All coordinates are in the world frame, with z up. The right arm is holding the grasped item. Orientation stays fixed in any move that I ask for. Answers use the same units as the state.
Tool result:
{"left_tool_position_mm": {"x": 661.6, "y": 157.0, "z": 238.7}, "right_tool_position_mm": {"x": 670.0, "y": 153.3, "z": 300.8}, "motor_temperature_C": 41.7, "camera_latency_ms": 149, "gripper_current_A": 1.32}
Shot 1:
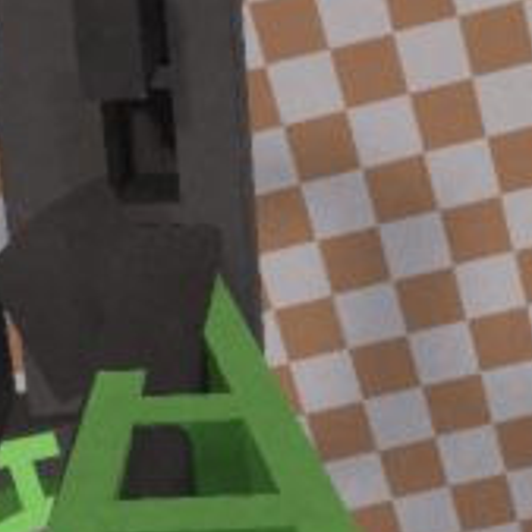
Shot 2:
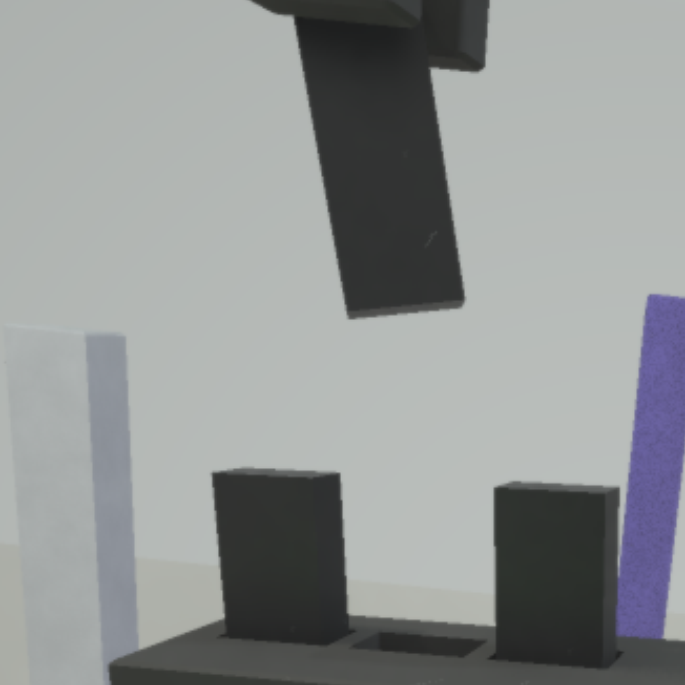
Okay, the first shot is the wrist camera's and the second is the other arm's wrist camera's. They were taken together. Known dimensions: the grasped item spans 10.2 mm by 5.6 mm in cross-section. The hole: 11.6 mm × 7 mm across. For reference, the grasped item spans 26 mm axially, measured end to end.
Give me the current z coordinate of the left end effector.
238.7
